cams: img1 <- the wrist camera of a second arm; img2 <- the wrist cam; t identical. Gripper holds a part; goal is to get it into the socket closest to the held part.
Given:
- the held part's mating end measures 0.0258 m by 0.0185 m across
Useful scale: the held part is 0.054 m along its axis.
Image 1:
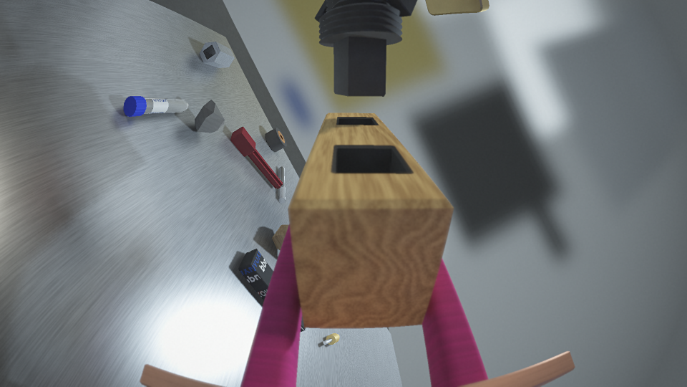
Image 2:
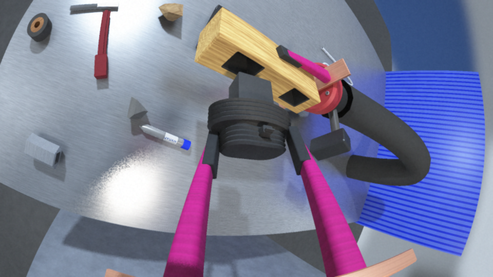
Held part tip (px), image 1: [358, 94]
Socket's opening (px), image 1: [356, 120]
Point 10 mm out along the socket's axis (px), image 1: [356, 102]
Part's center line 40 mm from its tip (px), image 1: [358, 17]
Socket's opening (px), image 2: [243, 67]
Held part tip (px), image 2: [249, 83]
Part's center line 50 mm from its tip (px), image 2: [252, 147]
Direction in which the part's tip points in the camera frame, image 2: [-0.03, -0.92, 0.38]
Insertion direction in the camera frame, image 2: [-0.04, -0.93, 0.38]
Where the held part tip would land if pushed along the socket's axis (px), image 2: [248, 69]
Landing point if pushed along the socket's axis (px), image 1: [357, 122]
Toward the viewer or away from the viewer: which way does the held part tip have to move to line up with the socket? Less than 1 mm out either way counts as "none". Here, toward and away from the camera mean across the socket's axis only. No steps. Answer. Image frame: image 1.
Away
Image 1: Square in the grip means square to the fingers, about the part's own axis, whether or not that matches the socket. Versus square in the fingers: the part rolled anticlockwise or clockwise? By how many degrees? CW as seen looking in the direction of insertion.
Clockwise, 26°
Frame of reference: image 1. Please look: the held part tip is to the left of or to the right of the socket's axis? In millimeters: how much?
Right, 0.7 mm
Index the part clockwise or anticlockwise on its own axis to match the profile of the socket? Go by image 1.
Clockwise
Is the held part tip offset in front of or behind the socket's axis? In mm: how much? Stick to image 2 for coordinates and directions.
Behind, 3.3 mm
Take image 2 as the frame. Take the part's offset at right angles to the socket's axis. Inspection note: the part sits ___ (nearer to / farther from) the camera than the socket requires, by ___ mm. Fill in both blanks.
Farther from, 3.3 mm
